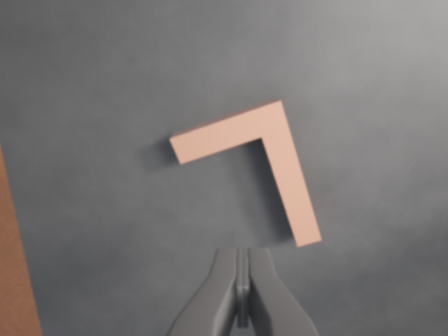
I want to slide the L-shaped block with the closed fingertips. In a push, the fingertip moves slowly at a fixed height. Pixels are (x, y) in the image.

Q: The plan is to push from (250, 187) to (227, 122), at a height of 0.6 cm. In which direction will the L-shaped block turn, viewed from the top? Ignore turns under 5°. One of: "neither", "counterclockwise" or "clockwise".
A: clockwise
